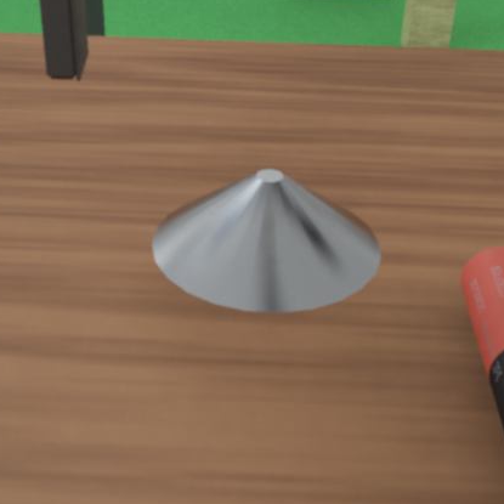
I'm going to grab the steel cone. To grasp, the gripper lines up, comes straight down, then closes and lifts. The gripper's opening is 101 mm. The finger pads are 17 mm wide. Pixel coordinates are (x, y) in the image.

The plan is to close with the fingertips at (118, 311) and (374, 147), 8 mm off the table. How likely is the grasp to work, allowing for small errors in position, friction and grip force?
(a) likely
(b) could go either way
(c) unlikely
c
